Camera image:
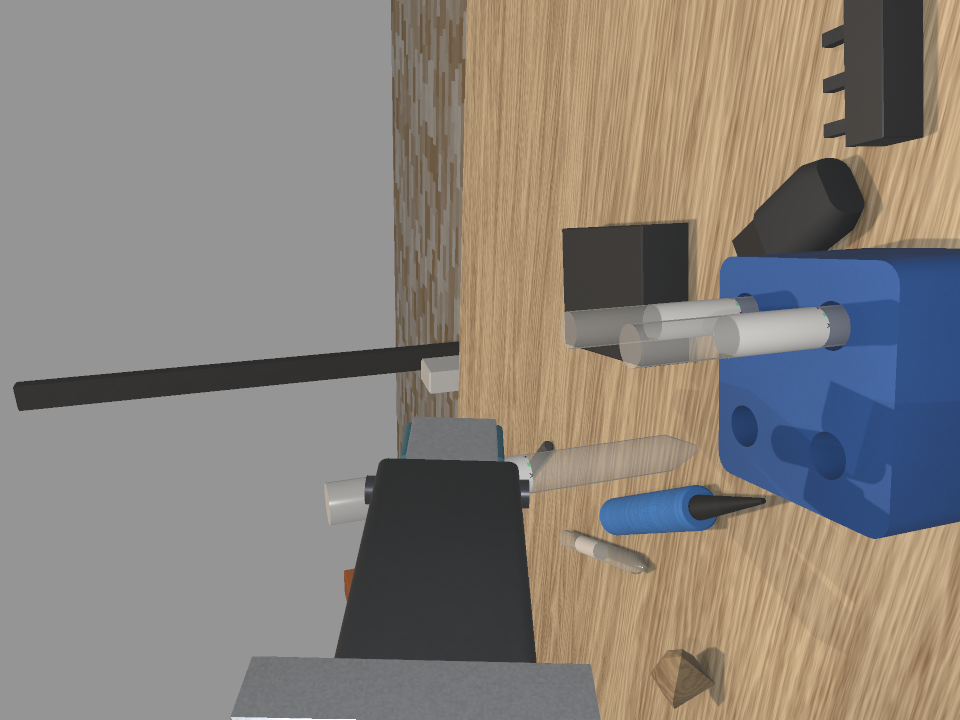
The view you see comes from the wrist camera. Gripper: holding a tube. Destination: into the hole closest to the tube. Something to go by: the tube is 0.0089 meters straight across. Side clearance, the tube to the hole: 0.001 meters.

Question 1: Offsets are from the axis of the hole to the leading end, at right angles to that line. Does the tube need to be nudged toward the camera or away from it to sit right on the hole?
Away from it
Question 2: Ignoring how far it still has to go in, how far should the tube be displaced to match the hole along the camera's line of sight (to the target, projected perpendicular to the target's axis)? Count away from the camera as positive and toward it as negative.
+6 mm
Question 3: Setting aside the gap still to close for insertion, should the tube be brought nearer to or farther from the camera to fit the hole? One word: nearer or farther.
farther
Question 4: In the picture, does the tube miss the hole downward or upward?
It misses downward in the picture.
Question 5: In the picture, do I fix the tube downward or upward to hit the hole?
Fix it upward in the picture.
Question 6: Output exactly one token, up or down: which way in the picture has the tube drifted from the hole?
down
